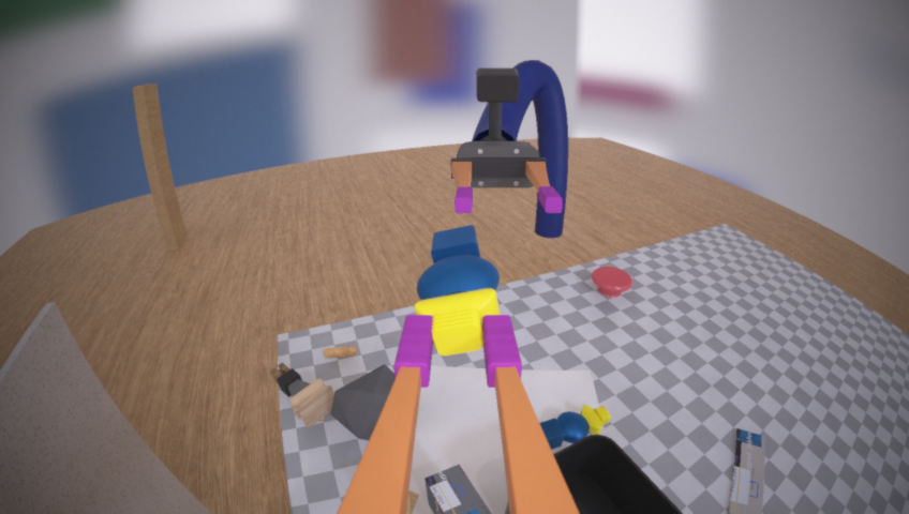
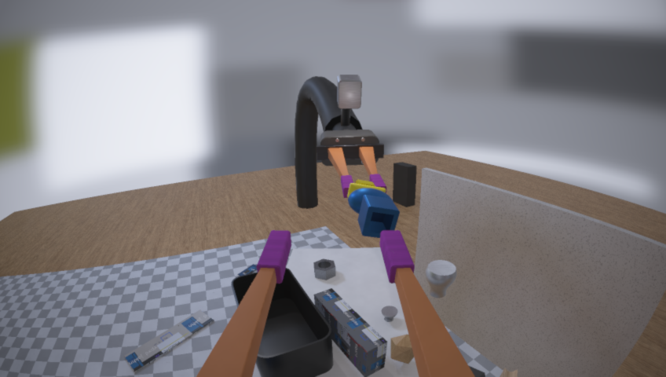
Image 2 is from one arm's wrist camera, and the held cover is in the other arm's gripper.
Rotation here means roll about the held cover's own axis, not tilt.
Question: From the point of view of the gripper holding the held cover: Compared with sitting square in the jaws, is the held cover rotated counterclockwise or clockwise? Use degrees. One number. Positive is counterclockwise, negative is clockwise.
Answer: 12
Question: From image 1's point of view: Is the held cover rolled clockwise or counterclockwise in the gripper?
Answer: counterclockwise
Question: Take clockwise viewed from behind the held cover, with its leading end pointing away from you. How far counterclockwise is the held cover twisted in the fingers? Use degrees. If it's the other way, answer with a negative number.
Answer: 12
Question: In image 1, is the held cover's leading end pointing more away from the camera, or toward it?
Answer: away
